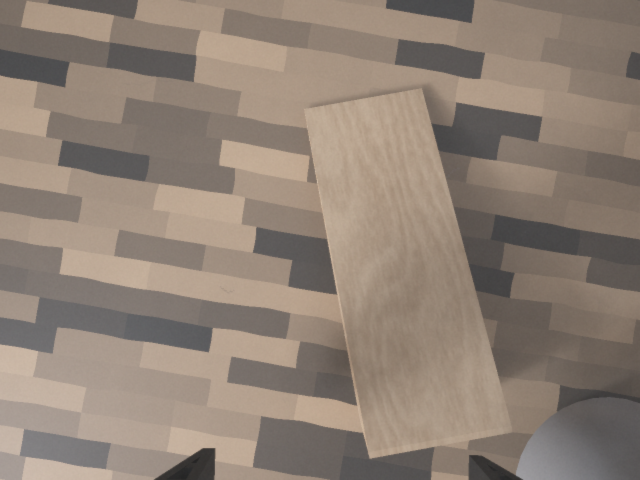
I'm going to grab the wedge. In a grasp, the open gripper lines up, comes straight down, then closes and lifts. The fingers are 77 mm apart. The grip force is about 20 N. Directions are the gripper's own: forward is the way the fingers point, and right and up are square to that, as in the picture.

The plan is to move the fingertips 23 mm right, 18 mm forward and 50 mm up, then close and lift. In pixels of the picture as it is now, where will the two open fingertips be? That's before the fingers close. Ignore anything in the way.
(297, 299) and (524, 306)

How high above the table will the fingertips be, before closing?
18 mm

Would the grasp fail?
No.
